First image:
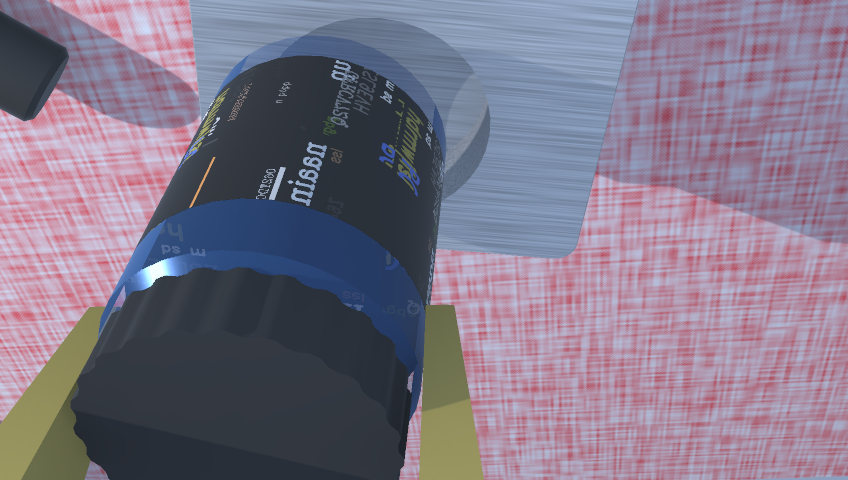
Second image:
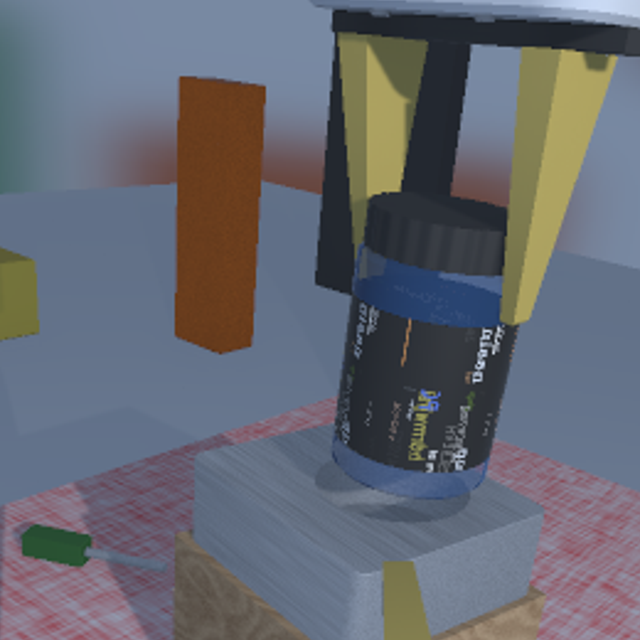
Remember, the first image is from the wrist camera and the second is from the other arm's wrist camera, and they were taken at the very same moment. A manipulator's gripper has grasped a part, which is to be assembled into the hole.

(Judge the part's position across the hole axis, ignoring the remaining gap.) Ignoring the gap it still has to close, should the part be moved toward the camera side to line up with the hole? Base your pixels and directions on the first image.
No
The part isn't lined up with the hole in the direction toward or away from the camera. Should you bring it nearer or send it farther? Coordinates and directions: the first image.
Farther
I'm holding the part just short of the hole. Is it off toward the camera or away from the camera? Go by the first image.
It's off toward the camera.
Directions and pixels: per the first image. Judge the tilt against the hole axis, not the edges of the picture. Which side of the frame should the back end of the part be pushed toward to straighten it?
Right
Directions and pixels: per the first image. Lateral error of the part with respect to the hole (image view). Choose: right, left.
Left
